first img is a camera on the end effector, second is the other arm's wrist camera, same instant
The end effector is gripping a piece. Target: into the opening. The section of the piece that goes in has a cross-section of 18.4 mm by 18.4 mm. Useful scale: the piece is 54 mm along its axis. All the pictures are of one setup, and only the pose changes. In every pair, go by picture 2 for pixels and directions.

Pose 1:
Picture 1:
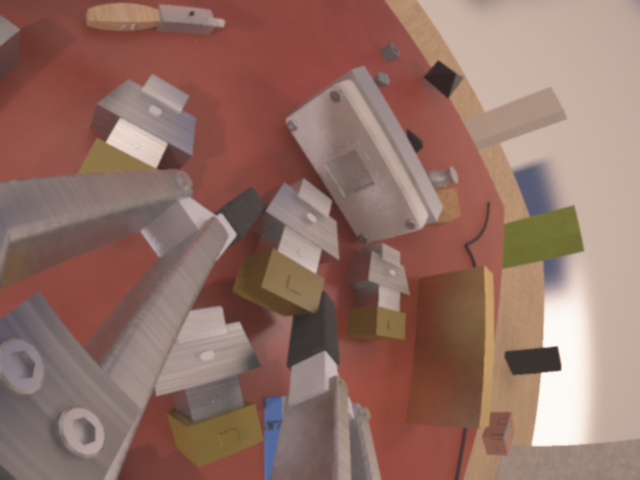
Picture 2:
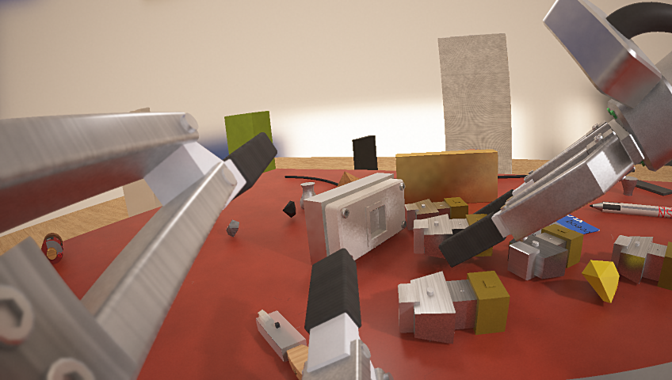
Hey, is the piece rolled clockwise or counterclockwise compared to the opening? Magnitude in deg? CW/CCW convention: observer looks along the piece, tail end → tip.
1° clockwise
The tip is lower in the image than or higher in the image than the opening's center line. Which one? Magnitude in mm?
6.4 mm lower
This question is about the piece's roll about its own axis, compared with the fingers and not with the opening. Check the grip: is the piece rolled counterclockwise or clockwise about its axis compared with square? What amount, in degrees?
2° clockwise
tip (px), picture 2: (413, 236)
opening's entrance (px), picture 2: (378, 221)
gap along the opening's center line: 33.2 mm

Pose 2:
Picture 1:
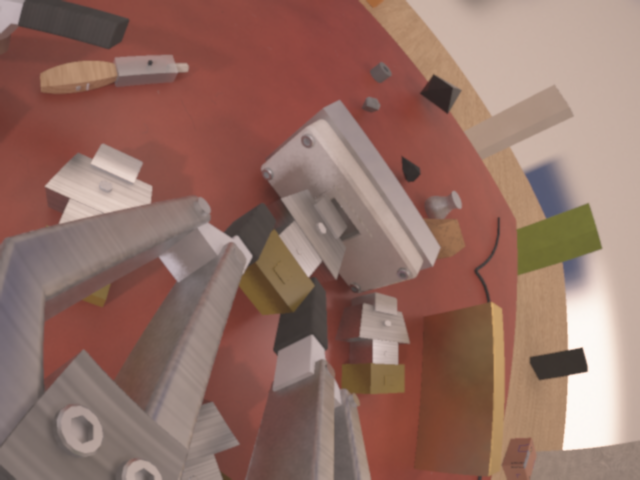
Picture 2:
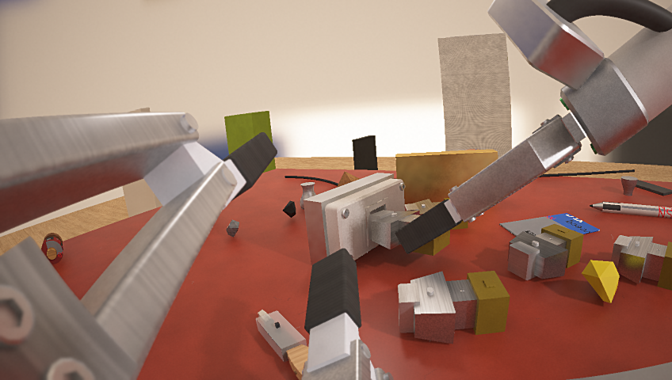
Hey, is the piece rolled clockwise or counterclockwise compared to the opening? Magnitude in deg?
5° clockwise
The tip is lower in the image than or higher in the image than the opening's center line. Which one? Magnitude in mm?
2.2 mm lower
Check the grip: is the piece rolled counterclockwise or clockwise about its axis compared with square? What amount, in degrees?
0°
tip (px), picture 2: (375, 224)
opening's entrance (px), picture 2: (378, 221)
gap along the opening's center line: 1.2 mm

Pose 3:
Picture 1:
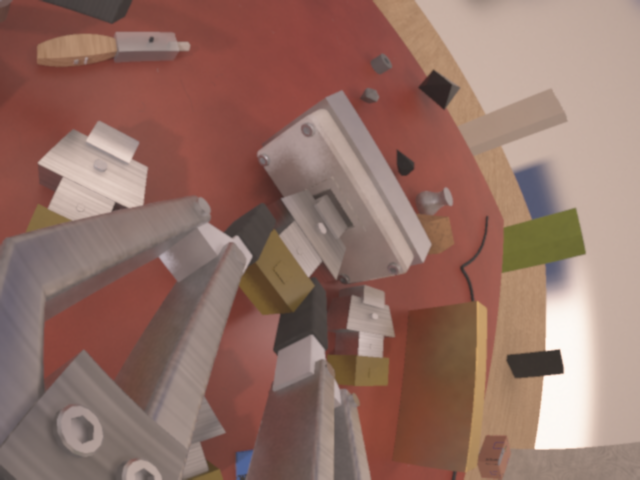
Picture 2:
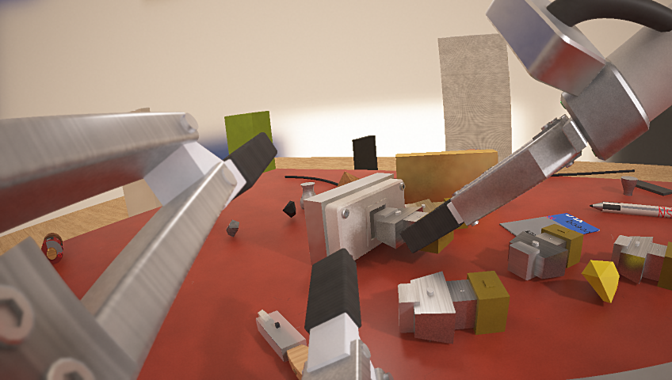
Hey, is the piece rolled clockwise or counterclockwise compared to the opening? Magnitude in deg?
0°
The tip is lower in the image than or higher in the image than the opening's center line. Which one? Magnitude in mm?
0.0 mm
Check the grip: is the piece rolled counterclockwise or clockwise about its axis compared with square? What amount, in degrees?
0°
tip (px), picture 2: (380, 222)
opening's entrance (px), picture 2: (378, 221)
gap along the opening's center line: 1.6 mm

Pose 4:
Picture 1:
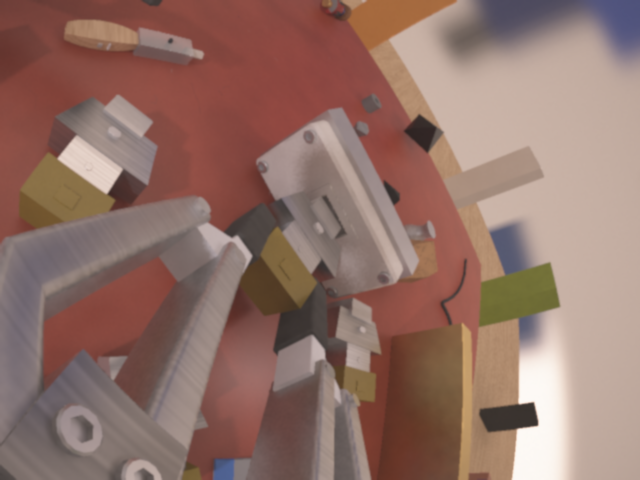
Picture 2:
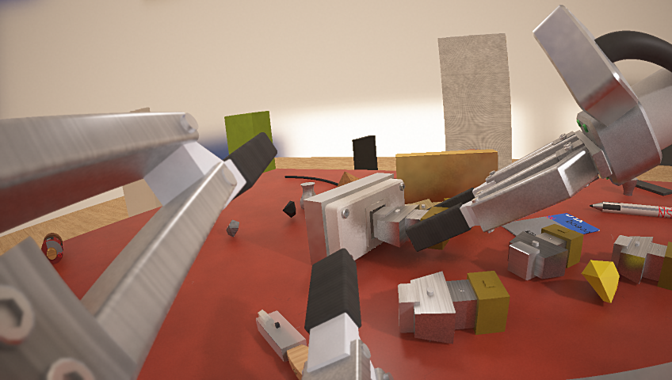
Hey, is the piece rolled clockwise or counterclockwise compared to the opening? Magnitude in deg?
0°
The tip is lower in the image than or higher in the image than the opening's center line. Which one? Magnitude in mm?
0.1 mm higher
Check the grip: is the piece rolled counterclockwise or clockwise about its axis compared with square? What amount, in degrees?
1° clockwise
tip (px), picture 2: (378, 221)
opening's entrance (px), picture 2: (378, 221)
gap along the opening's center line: 1.4 mm
